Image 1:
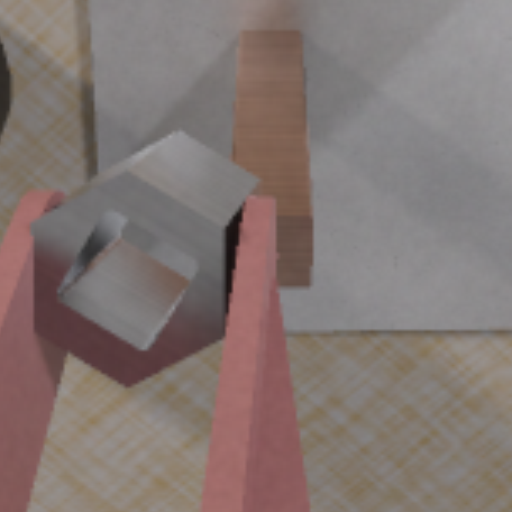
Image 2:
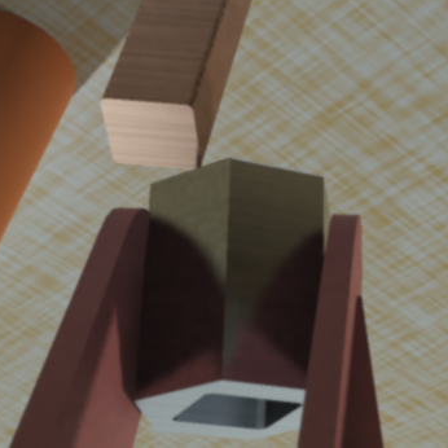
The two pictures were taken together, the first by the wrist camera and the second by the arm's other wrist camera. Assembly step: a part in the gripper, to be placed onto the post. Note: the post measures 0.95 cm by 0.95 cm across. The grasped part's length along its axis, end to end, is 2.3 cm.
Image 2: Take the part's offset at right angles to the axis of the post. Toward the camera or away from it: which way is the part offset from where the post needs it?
Away
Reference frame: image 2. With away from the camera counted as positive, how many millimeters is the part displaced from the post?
2.4 mm
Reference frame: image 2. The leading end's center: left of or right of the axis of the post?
Right
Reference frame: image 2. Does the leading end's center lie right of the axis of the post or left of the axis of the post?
Right
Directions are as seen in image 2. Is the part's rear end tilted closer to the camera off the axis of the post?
No
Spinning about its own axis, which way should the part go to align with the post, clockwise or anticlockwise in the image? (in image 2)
It should go anticlockwise.
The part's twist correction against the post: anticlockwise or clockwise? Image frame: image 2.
The twist correction is anticlockwise.
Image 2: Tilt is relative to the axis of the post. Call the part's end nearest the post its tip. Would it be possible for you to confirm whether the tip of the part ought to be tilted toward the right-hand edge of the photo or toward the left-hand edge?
It ought to be tilted toward the right-hand edge.
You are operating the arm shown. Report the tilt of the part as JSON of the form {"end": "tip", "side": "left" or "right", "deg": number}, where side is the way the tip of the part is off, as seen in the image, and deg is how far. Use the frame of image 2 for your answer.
{"end": "tip", "side": "left", "deg": 12}
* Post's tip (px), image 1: [270, 252]
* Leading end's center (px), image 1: [179, 222]
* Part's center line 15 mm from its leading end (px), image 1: [146, 258]
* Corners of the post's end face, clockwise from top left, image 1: [227, 215], [313, 215], [311, 288], [228, 288]
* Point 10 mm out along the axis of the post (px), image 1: [270, 302]
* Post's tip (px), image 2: [151, 134]
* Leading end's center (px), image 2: [243, 199]
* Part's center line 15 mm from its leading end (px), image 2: [239, 336]
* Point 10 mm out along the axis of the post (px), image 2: [126, 207]
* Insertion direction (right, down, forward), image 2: [0.08, -0.69, 0.72]
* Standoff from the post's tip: 2.9 mm
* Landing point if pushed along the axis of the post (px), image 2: [249, 179]
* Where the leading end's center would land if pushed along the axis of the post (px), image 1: [181, 208]
